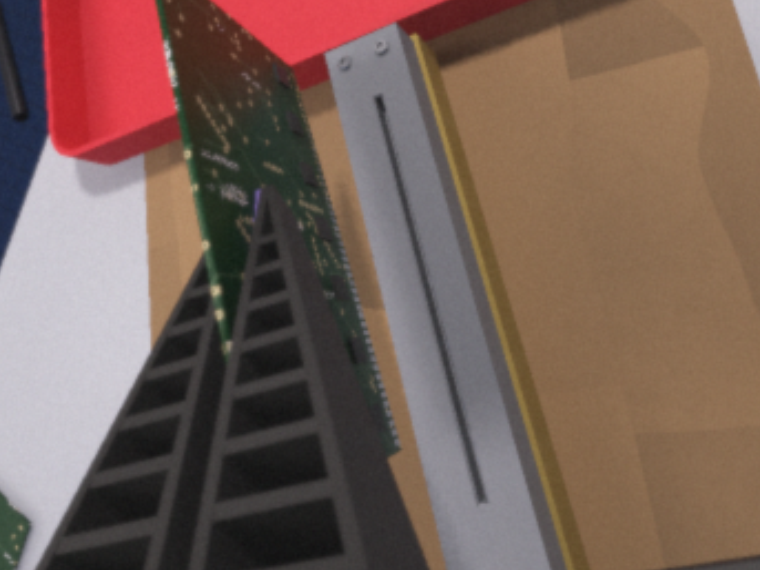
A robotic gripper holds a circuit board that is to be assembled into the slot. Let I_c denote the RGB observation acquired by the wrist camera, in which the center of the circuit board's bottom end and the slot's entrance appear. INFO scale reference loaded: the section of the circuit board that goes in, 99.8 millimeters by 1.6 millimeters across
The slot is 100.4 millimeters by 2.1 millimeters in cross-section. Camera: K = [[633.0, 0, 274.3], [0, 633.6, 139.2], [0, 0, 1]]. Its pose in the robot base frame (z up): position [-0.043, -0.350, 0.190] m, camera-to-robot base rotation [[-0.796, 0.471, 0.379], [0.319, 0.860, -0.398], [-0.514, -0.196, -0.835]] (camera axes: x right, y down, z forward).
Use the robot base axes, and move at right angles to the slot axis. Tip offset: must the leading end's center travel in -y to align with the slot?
no
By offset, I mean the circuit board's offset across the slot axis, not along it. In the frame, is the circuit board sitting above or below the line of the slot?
Above
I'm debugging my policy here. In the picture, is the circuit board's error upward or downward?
Upward
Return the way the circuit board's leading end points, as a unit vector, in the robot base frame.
[0.09, 0.02, -1.00]
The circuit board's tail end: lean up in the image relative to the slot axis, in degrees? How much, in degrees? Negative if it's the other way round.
3
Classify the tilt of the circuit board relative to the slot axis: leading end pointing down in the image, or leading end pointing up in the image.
down
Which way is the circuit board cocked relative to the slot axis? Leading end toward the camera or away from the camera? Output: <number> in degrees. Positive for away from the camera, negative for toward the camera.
4
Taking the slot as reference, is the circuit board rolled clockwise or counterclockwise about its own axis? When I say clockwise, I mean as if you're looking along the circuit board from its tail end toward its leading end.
counterclockwise
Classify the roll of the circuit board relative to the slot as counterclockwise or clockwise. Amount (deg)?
counterclockwise, 4 degrees
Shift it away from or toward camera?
Toward
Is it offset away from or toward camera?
Away
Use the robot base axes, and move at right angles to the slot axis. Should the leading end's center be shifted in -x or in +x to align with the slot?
-x
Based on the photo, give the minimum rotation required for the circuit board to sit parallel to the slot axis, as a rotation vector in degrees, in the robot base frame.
[-1, 5, 0]
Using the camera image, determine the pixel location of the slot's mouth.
(424, 279)
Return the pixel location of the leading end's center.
(338, 237)
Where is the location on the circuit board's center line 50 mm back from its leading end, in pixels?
(243, 205)
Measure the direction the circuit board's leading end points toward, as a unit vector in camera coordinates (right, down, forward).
[0.44, 0.25, 0.86]
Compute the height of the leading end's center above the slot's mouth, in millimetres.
10.1 mm
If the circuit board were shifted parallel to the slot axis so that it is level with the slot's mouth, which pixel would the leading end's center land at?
(355, 240)
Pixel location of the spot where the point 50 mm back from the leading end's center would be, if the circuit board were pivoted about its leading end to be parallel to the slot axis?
(224, 219)
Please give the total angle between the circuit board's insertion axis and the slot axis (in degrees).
5 degrees
